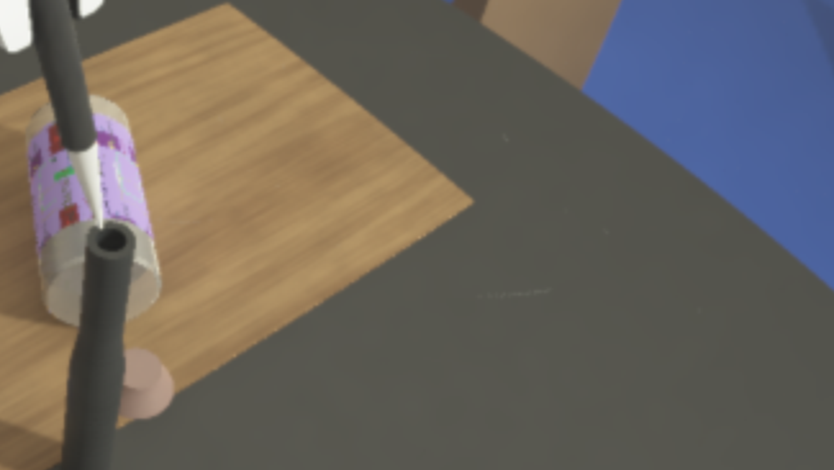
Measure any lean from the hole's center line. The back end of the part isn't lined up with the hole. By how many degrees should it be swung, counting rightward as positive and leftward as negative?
+10.0°

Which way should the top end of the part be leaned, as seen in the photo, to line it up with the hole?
Right

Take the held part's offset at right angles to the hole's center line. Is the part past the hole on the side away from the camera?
Yes

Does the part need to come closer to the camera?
Yes.

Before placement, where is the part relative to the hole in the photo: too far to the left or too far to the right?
It's too far to the left.

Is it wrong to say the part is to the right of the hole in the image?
Yes

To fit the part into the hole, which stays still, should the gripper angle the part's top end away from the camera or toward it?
Angle the top end 10.3 degrees away from the camera.

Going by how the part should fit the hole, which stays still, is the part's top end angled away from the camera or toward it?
The top end is angled 10.3 degrees toward the camera.
